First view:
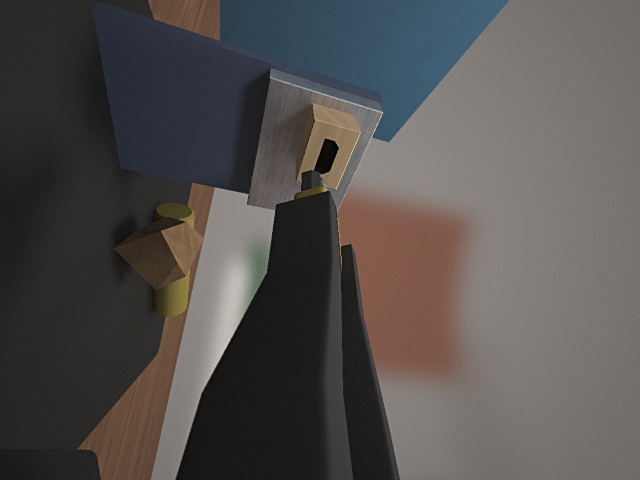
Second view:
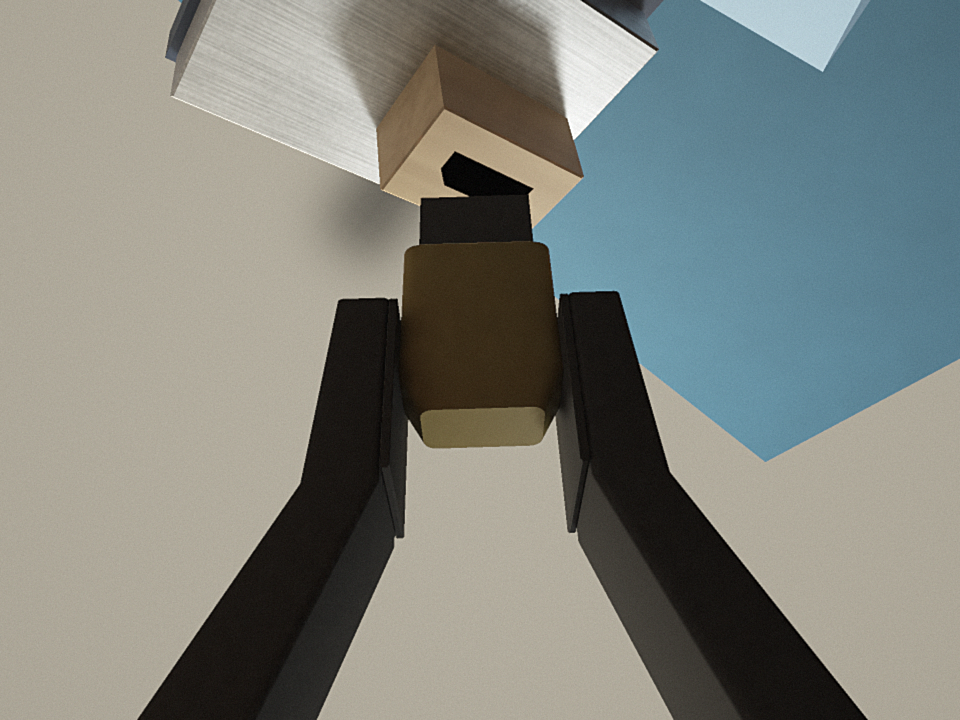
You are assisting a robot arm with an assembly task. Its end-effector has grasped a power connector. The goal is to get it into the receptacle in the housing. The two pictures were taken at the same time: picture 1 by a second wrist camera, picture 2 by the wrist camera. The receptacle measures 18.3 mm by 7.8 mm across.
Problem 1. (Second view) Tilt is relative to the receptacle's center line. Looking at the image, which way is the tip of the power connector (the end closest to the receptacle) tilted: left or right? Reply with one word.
right
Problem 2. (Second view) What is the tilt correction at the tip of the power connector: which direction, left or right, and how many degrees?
Left, 5°
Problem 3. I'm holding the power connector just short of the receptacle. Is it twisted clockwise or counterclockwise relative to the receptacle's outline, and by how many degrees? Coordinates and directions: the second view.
Counterclockwise, 36 degrees.
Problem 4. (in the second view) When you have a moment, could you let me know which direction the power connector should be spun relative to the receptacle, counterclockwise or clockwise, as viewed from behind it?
Clockwise
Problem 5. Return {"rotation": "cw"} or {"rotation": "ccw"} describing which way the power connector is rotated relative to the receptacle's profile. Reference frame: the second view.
{"rotation": "ccw"}
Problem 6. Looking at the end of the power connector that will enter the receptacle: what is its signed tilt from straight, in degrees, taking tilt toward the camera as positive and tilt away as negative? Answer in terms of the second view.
-4°
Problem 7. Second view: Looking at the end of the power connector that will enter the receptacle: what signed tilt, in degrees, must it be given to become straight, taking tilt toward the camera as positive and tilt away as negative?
4°
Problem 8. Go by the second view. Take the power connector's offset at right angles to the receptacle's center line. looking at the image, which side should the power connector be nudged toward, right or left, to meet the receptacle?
right
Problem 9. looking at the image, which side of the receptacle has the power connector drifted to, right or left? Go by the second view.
left
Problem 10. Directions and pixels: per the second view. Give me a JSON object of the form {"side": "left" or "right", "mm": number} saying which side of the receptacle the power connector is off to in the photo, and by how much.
{"side": "left", "mm": 2.3}
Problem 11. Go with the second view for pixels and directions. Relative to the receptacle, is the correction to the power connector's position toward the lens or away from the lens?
Away from the lens
